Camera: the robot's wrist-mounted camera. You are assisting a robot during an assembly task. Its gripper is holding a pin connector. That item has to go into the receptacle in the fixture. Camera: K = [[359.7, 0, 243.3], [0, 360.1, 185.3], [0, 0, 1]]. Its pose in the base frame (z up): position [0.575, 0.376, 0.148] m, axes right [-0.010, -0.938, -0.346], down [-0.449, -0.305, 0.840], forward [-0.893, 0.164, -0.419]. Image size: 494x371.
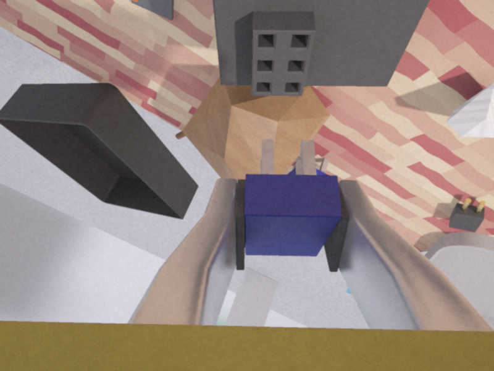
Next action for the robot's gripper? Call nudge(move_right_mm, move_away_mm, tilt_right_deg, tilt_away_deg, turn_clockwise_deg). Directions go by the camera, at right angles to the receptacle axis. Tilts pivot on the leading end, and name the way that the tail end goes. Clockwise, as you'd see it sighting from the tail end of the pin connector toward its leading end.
nudge(-0.2, -0.1, 0, 0, 0)
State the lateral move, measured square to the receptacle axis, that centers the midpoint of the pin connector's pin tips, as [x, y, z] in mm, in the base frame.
[0.1, 0.2, 0.1]
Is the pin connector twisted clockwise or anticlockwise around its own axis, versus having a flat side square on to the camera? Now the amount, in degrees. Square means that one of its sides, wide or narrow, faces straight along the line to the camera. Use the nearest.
6 degrees clockwise
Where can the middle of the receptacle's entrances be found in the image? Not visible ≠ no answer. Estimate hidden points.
[280, 67]
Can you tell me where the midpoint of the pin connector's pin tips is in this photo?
[283, 162]
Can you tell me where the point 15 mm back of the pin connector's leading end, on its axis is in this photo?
[285, 203]
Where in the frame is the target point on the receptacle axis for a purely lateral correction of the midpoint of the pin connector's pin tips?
[283, 162]
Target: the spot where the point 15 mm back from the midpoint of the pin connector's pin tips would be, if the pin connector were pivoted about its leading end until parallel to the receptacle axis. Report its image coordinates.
[285, 203]
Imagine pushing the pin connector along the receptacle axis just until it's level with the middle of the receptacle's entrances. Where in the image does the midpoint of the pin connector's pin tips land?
[280, 67]
